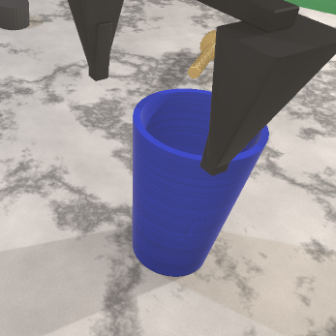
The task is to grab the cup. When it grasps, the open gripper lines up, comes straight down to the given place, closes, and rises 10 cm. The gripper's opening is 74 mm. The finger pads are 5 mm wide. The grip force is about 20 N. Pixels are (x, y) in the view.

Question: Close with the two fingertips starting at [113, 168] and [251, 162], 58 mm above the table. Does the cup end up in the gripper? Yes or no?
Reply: Yes
